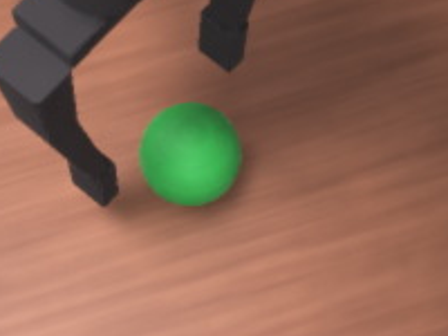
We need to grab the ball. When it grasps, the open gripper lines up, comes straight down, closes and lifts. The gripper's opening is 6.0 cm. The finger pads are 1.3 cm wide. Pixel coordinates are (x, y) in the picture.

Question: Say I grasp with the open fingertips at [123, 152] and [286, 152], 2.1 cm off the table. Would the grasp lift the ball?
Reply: Yes.
